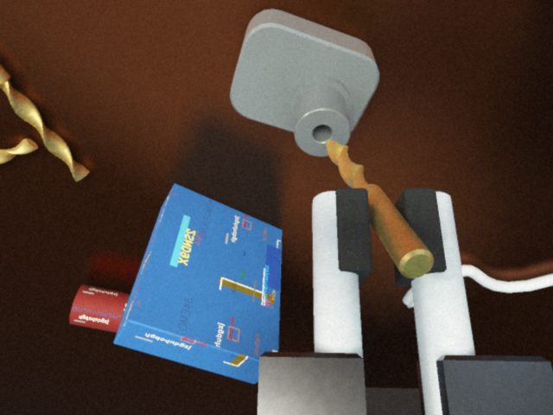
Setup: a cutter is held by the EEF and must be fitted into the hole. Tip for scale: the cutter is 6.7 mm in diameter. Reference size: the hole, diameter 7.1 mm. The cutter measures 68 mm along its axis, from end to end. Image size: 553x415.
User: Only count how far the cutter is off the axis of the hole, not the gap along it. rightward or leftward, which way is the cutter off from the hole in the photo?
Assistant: rightward
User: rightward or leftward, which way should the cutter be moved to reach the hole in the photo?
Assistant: leftward
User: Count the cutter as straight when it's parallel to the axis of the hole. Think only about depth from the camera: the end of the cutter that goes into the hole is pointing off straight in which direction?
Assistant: Away from the camera
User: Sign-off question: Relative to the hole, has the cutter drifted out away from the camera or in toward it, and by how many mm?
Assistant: In toward the camera, 2.0 mm
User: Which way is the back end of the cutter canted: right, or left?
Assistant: It's canted right.
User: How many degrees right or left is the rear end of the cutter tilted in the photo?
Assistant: 10° right.
